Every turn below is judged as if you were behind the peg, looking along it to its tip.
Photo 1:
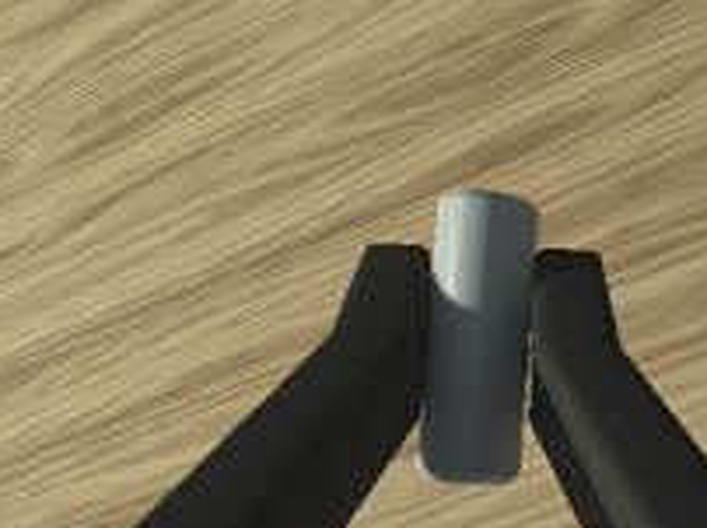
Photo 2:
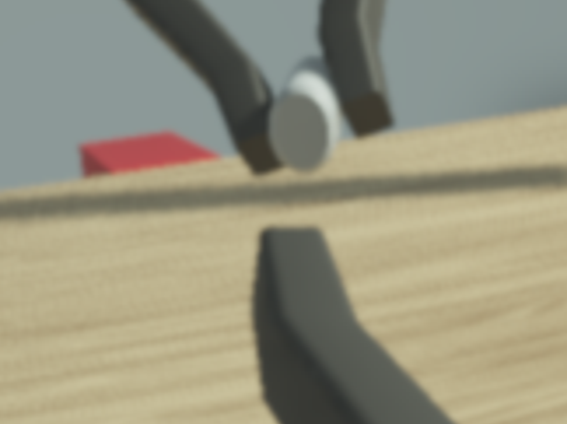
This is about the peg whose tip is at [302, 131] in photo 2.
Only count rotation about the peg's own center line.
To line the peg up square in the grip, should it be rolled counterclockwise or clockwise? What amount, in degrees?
Clockwise, 16°
